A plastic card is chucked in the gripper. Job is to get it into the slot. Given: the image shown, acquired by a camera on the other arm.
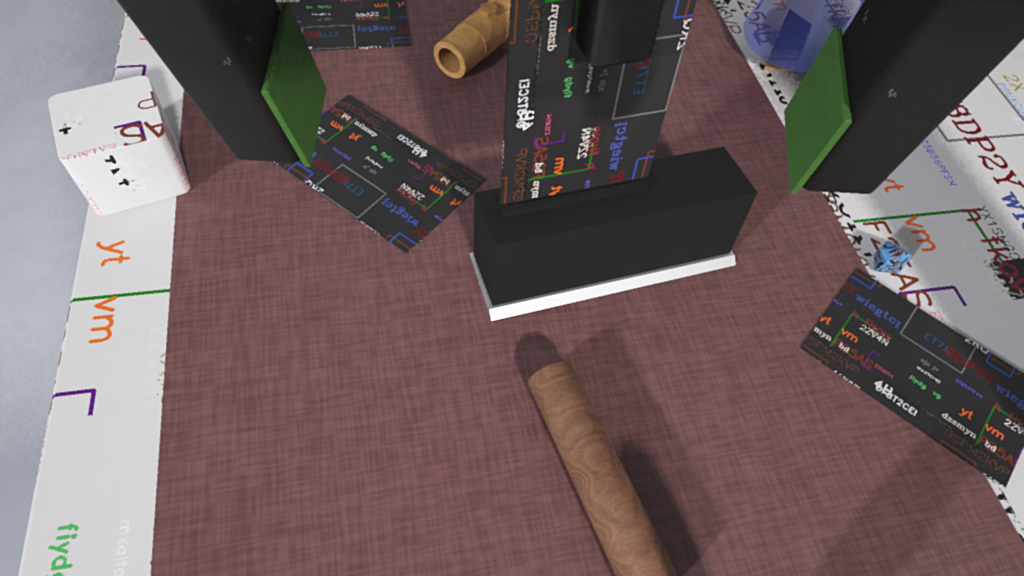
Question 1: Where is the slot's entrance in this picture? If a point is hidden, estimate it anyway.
(575, 191)
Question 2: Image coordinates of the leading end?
(575, 189)
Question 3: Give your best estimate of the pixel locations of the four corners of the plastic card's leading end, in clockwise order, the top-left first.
(503, 202), (643, 175), (644, 177), (504, 203)
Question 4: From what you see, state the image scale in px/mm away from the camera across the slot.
1.8
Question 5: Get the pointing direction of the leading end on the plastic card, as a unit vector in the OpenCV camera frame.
[-0.05, 0.62, 0.79]
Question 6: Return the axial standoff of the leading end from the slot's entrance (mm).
20.3
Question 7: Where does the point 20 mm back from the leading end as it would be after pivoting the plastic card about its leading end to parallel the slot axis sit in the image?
(583, 144)
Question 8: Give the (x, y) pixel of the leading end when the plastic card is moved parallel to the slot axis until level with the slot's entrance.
(568, 229)
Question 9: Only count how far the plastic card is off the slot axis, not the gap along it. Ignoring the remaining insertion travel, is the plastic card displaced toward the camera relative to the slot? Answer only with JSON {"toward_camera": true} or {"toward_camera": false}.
{"toward_camera": true}
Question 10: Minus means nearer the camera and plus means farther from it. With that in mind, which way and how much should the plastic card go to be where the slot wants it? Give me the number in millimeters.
+20.1 mm
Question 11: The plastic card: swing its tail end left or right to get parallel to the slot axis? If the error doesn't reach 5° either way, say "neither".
neither
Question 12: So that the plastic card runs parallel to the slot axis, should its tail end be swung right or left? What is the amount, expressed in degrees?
0°
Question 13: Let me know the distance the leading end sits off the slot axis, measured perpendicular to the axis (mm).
20.1
